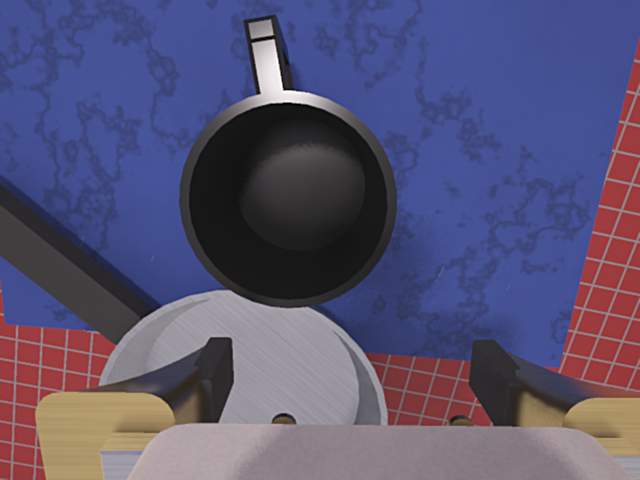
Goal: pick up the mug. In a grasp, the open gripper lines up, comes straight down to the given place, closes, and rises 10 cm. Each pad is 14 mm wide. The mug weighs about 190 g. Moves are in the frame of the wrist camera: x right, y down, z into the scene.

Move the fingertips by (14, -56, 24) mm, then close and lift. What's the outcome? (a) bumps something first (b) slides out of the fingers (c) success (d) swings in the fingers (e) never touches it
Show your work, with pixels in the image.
Open fingertips: (284, 194) and (482, 196)
Their height above the table: 68 mm
Way in: clear.
The fingers overlap it by 11 mm from their tips.
Width at the pads: 4 mm
Once gripped, the pads press on it head-on.
Weight: about 190 g
Center of mass: (294, 180), 38 mm horizontally from the middle of where it's gripped
The pads can hold that.
Answer: c

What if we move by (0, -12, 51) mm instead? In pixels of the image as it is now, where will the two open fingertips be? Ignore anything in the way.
(258, 298) and (426, 299)

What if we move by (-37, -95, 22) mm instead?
(148, 92) and (349, 94)

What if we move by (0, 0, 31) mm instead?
(250, 336) and (440, 338)

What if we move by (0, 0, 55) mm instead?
(259, 323) and (424, 325)

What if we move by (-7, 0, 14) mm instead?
(221, 348) and (433, 350)

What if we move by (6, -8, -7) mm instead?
(249, 341) and (500, 344)

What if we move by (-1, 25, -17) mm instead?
(214, 469) and (489, 472)

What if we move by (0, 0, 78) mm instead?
(266, 314) and (412, 315)
